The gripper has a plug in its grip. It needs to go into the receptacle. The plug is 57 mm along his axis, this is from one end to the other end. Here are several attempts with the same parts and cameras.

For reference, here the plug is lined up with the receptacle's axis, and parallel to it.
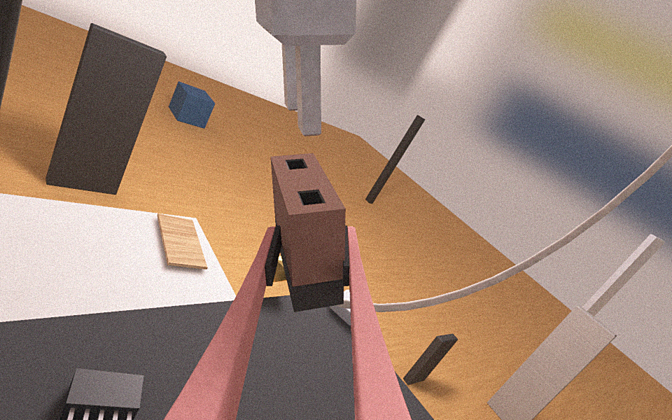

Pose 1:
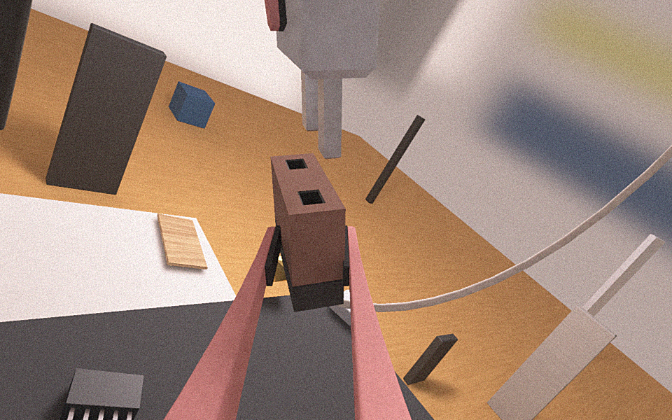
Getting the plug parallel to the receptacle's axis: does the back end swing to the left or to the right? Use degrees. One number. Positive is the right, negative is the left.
-0.3

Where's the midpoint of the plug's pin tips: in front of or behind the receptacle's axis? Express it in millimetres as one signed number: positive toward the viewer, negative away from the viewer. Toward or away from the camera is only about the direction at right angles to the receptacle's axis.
-3.1

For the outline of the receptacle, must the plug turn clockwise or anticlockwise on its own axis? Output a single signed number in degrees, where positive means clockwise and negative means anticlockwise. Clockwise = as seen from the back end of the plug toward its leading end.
0.0

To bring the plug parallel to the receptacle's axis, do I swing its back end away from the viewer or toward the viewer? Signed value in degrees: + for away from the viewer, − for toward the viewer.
-0.3

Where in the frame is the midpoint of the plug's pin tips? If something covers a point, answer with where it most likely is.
(319, 140)

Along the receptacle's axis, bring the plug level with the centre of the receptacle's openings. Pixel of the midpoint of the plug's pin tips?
(320, 174)

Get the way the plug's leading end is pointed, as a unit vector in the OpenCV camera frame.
[-0.01, 0.88, 0.47]

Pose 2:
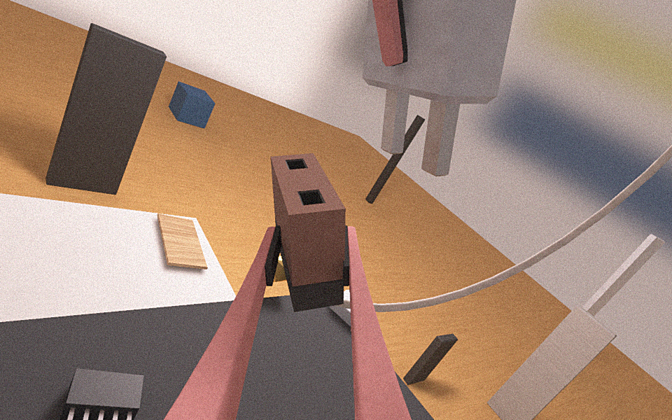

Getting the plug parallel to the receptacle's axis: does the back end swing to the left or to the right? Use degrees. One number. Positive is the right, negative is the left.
-2.3

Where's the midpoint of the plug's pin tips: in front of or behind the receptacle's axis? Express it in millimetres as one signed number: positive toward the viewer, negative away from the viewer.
-11.6

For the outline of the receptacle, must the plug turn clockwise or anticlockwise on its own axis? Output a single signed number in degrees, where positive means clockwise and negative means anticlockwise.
8.8

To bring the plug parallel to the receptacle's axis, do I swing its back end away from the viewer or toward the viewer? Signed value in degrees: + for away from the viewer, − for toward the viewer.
-5.8

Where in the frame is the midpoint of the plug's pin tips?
(411, 161)

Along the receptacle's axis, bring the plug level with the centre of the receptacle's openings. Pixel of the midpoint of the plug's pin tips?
(410, 165)

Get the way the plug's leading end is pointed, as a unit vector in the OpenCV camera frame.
[-0.05, 0.92, 0.38]

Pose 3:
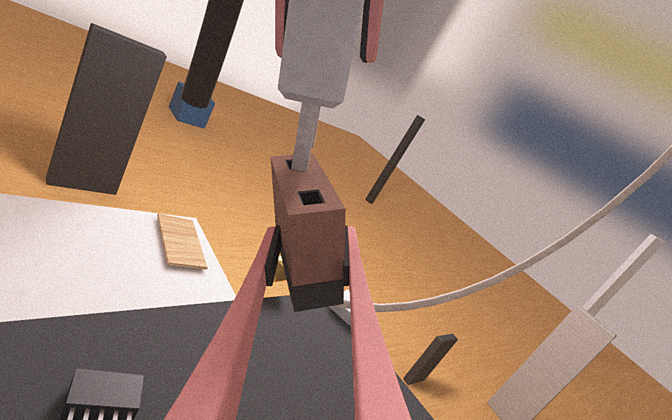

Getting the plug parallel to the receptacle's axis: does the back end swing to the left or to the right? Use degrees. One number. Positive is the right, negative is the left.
-11.1

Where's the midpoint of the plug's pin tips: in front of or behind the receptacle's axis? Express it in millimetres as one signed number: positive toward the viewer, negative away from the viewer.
-13.3

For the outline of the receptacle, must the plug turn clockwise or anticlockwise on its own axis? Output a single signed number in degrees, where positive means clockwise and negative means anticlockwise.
-16.1

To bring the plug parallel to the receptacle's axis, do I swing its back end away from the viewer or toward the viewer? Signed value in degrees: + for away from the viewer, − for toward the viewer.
-1.1

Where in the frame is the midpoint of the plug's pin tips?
(303, 154)

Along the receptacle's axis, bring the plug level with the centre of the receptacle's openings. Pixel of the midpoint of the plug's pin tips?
(304, 160)

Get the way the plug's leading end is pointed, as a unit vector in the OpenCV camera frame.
[-0.20, 0.88, 0.43]

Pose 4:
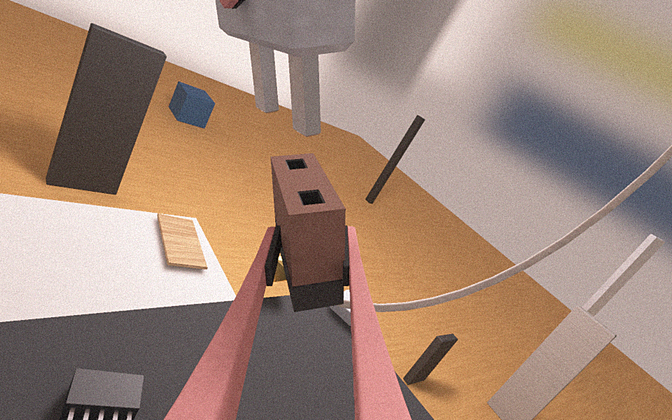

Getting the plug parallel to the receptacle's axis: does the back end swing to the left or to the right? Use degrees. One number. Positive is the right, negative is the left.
1.3

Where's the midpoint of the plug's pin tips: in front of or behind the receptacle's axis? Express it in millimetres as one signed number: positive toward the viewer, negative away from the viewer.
-5.3

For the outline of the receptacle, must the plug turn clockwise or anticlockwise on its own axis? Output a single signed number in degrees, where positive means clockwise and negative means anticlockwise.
18.9

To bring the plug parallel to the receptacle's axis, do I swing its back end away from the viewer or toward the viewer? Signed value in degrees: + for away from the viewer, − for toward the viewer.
2.4

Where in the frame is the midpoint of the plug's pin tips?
(285, 120)

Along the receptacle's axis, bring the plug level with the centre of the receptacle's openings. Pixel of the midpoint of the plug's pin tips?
(288, 171)

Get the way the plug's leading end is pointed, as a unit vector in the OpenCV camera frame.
[0.01, 0.86, 0.51]

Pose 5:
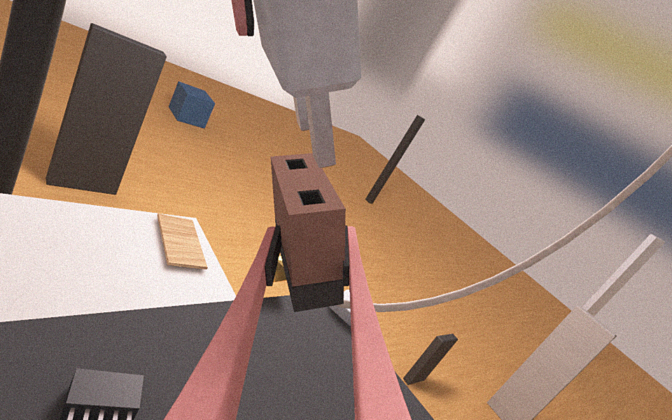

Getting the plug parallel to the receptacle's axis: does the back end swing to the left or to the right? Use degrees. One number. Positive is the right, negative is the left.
6.0

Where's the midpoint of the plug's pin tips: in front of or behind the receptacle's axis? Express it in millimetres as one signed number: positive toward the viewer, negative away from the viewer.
-0.6

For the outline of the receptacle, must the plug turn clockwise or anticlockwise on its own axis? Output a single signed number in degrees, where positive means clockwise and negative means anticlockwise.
0.0

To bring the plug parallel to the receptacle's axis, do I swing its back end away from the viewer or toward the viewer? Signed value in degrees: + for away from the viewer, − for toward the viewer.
6.5

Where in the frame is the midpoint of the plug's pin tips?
(314, 142)

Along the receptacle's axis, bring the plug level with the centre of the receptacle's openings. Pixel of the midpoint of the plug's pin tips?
(315, 177)

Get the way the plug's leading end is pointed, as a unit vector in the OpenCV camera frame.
[0.09, 0.82, 0.57]

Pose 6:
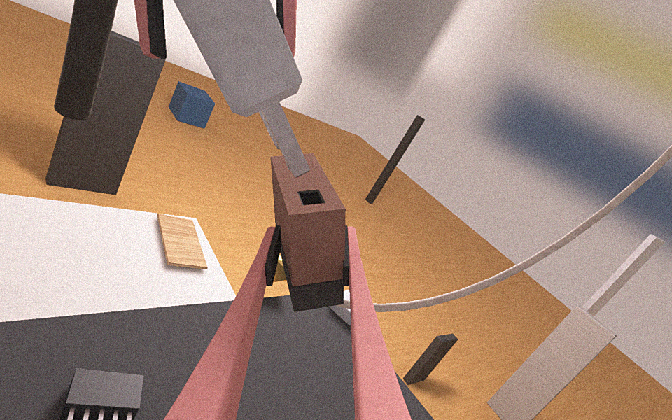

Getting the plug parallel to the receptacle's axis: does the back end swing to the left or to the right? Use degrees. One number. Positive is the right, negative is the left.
21.2

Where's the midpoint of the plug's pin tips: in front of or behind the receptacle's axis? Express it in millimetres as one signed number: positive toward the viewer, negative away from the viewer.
-2.2

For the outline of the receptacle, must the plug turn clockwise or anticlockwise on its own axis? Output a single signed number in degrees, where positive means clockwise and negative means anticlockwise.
3.9

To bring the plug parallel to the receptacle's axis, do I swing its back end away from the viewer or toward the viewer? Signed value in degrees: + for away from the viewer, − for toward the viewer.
2.8

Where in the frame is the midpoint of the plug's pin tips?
(290, 156)

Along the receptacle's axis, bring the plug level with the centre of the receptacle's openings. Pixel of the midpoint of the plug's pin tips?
(291, 176)

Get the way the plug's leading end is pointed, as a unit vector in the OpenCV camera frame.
[0.35, 0.79, 0.51]

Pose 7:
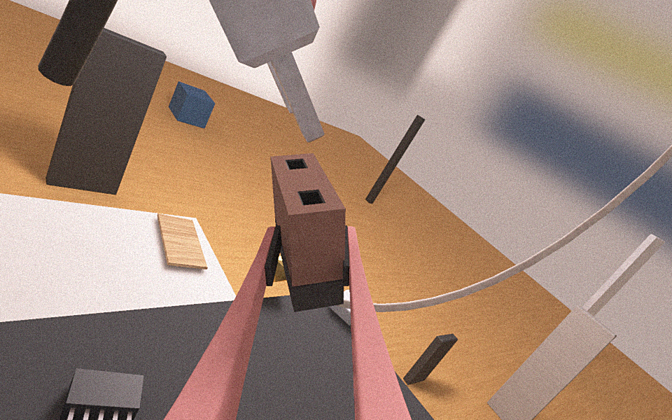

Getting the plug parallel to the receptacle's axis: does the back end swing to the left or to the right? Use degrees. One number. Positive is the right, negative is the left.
20.4

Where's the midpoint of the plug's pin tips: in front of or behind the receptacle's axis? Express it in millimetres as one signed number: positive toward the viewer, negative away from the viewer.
3.3

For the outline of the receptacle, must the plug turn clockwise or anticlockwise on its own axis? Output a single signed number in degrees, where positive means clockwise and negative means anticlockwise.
0.6

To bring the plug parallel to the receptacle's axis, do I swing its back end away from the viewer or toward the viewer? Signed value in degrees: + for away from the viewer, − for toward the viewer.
5.0

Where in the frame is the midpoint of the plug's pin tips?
(303, 120)

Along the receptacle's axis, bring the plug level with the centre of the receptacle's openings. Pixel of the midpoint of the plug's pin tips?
(305, 184)

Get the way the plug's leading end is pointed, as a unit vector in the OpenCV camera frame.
[0.33, 0.77, 0.54]
